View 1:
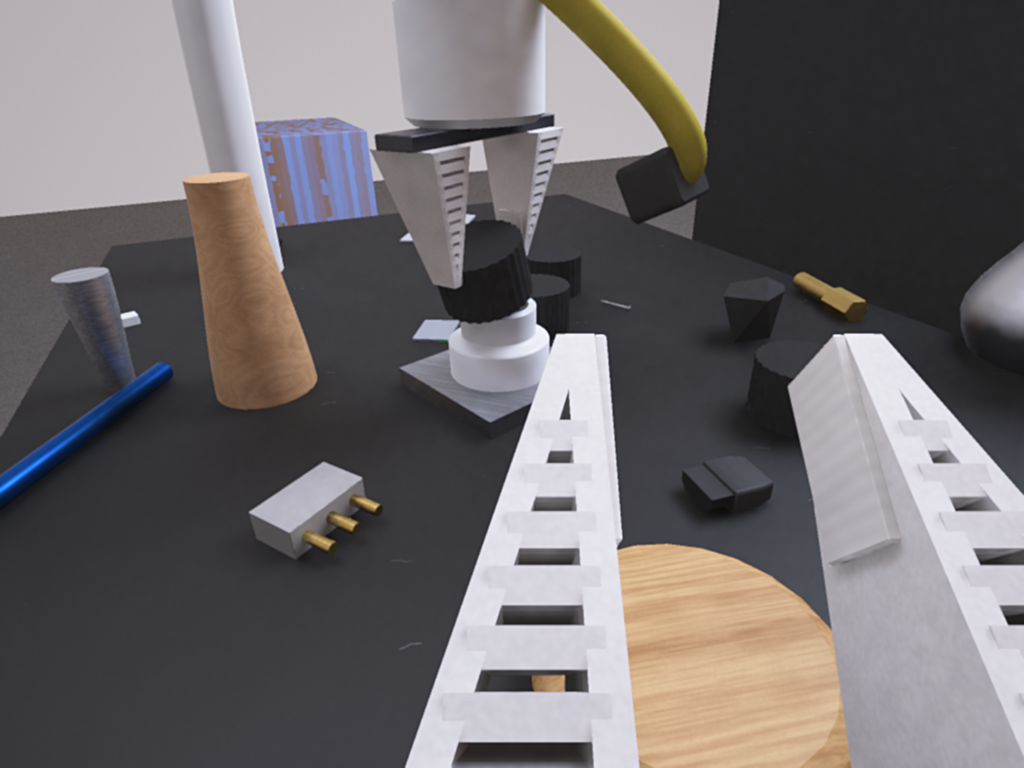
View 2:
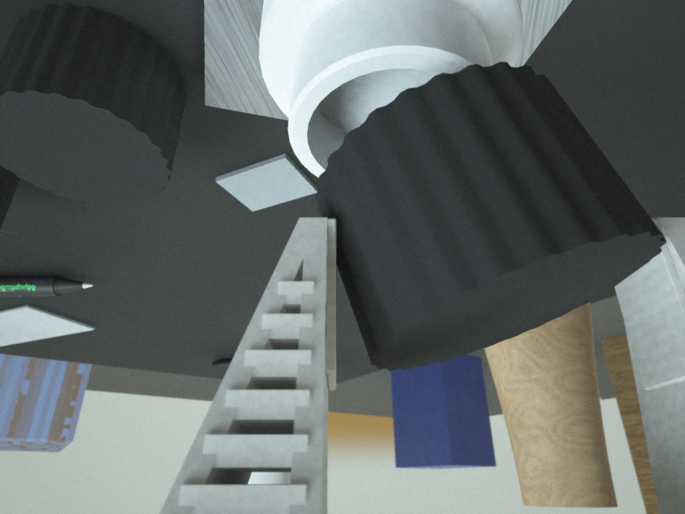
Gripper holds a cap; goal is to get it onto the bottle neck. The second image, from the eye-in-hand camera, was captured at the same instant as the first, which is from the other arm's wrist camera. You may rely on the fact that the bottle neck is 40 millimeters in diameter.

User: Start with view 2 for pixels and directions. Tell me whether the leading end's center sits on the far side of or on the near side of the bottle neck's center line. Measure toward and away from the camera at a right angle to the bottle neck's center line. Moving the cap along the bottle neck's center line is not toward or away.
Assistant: far side

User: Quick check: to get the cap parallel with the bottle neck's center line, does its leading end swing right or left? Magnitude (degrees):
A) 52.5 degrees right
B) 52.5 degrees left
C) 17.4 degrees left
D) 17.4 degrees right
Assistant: D

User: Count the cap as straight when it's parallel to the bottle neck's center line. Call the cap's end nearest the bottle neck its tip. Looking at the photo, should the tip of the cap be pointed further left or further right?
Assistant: It should be pointed further right.

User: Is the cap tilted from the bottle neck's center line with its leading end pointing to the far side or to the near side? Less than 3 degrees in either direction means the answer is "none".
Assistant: near side

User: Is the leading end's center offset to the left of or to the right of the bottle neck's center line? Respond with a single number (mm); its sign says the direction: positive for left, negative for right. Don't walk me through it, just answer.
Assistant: -7

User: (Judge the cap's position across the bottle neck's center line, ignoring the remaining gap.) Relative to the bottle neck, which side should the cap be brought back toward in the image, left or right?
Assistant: Left
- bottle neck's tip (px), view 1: (497, 304)
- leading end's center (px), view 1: (488, 295)
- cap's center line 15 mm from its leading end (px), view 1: (481, 270)
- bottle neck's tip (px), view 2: (392, 138)
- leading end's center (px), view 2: (434, 168)
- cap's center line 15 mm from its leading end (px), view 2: (469, 236)
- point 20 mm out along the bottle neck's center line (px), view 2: (398, 229)
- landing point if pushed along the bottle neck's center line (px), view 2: (430, 138)
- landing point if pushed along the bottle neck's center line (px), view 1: (489, 308)
